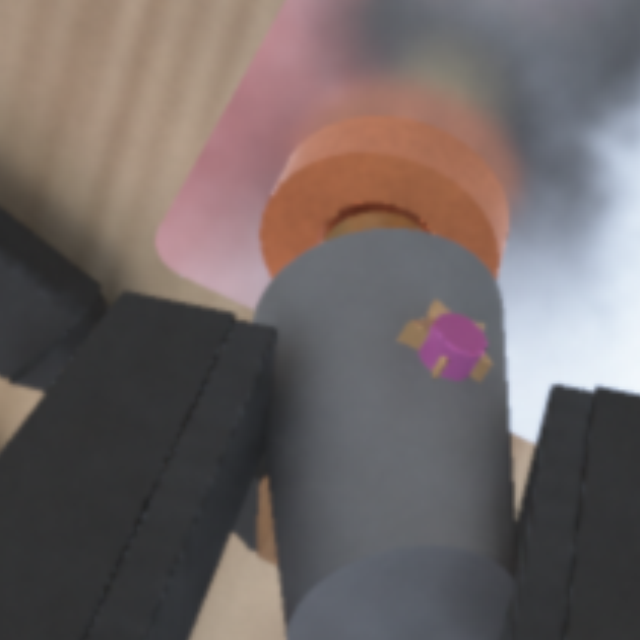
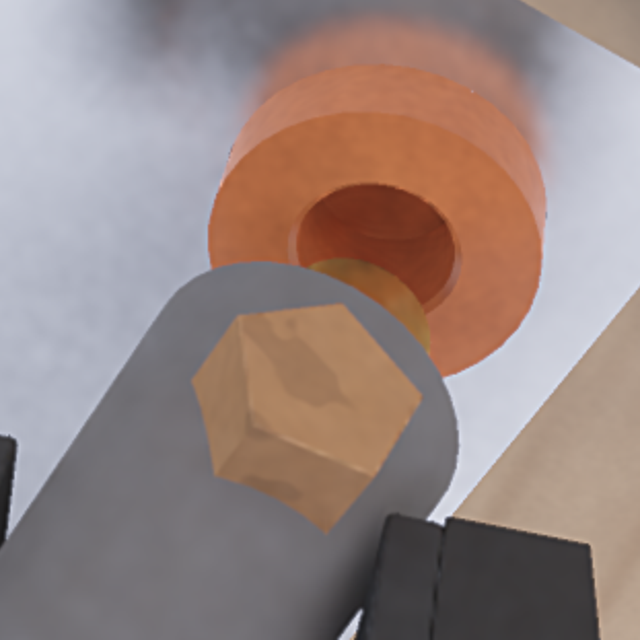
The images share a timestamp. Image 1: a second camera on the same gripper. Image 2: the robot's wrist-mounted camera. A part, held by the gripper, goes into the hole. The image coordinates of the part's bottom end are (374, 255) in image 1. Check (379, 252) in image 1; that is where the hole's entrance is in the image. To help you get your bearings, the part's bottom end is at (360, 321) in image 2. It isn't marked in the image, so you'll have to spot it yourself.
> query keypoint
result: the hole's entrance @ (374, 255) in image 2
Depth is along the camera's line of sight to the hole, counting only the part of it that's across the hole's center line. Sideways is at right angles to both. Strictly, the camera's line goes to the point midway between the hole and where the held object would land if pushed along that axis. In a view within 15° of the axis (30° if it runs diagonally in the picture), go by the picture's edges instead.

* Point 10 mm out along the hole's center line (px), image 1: (341, 360)
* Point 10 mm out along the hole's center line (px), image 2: (346, 397)
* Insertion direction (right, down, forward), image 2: [0.04, -0.48, 0.87]
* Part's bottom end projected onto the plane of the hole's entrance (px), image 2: (367, 287)
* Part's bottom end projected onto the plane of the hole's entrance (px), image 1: (383, 229)

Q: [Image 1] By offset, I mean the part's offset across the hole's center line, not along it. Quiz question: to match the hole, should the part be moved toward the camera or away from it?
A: Away from it

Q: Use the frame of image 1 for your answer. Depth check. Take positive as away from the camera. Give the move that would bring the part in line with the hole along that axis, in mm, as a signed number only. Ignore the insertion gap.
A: +1.8

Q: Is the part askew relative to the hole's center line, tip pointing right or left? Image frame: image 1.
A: Left

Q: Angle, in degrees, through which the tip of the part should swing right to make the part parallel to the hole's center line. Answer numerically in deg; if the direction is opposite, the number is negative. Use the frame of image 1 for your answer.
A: +16

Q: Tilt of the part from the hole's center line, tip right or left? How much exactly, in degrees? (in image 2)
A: Right, 16 degrees

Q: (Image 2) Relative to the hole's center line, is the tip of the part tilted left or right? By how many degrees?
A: Right, 16 degrees
